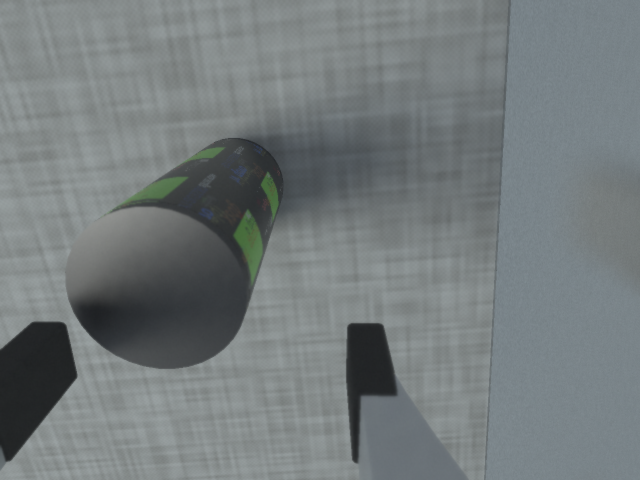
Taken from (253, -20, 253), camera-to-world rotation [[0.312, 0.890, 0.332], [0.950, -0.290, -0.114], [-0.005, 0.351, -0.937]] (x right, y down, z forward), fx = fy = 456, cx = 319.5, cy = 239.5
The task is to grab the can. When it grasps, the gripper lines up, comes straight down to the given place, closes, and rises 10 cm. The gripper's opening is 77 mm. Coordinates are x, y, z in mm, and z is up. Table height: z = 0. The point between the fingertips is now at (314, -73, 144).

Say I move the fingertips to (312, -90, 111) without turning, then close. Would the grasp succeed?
Yes.

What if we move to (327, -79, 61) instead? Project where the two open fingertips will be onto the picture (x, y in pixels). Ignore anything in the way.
(167, 272) and (333, 272)

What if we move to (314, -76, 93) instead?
(135, 275) and (333, 276)

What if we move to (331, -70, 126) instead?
(135, 356) and (368, 357)

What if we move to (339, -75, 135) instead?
(122, 398) and (362, 400)

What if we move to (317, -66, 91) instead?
(163, 271) and (359, 272)

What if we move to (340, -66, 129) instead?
(154, 381) and (388, 382)

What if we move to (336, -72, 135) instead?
(125, 388) and (367, 389)

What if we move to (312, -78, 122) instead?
(91, 310) and (326, 311)
